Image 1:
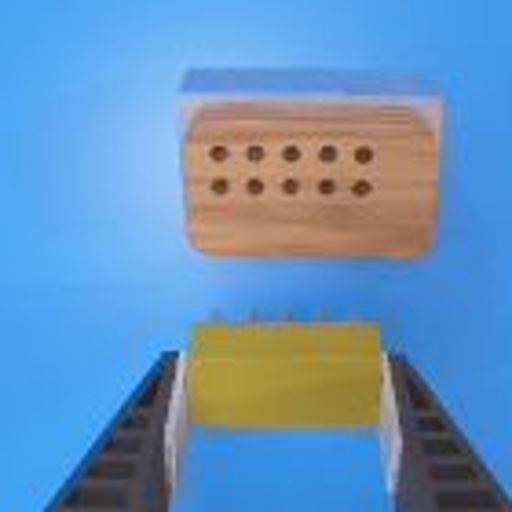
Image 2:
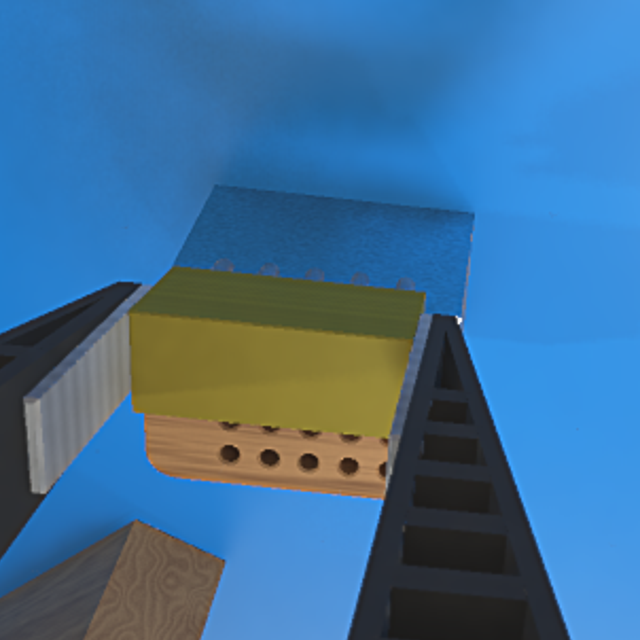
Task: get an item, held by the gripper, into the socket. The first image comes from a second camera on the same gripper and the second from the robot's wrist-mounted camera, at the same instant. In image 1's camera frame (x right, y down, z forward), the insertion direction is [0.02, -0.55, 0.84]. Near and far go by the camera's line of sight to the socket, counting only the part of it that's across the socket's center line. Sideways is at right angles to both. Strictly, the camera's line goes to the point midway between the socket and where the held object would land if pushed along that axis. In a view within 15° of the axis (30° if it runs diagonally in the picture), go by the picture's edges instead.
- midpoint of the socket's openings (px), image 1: (291, 171)
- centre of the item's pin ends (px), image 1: (283, 329)
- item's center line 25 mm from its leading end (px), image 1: (283, 389)
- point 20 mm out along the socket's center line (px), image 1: (291, 205)
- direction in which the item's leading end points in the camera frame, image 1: [0.02, -0.55, 0.84]
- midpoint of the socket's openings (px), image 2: (309, 446)
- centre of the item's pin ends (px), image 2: (314, 296)
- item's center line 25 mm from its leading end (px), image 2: (273, 371)
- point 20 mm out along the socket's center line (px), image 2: (280, 517)
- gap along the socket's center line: 7 mm
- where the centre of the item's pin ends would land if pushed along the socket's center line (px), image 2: (324, 279)
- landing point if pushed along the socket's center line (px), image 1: (283, 314)
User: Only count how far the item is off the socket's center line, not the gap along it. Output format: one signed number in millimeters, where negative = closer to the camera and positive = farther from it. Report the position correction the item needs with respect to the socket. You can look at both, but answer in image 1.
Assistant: -37
